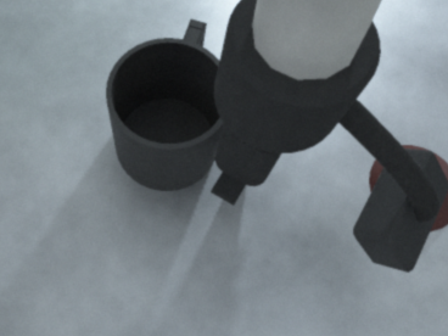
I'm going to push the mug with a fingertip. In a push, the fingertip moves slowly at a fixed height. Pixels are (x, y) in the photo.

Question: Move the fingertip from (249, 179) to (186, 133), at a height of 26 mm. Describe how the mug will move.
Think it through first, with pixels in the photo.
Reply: In the photo, it goes mostly left.
The center of mass is at (170, 116). Projected to the push's height, it's at (169, 121).
The push's line passes through the center of mass.
Pushing left, through the center of mass, slides it with almost no turn.
Answer: It slides along with almost no turn.
